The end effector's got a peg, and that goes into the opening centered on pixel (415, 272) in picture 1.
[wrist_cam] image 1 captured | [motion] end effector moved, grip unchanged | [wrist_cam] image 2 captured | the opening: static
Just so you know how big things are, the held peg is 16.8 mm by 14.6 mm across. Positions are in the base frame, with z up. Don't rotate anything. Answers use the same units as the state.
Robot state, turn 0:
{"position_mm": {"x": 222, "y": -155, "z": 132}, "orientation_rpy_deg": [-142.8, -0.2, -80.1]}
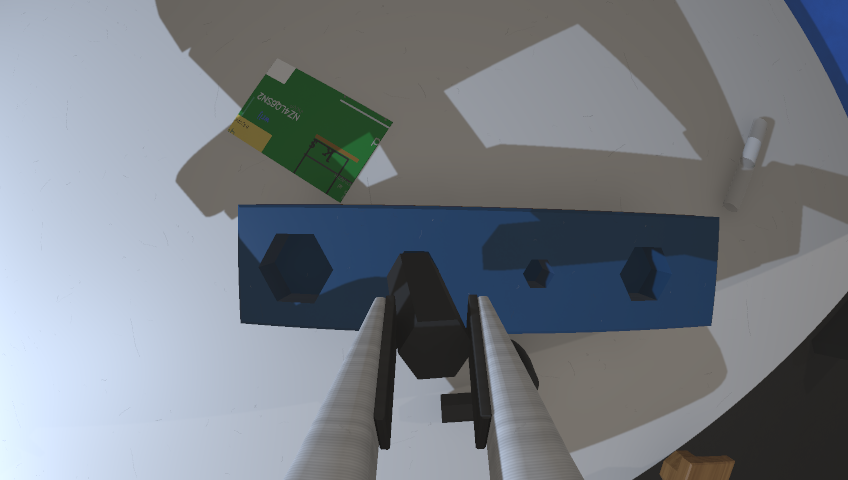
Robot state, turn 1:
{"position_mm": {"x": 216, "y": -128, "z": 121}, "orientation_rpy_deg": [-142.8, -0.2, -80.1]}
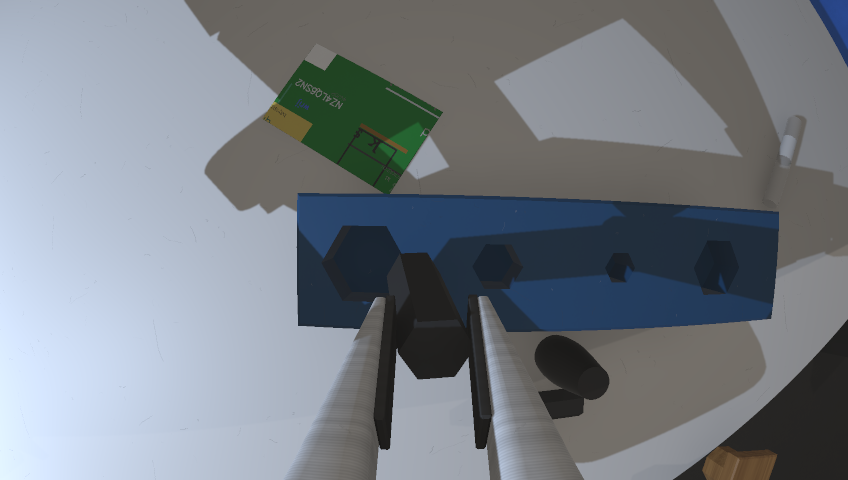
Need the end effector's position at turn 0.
{"x": 222, "y": -155, "z": 132}
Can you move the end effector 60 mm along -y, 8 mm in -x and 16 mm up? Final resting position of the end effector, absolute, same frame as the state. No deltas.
{"x": 208, "y": -188, "z": 137}
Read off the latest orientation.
[-142.8, -0.2, -80.1]
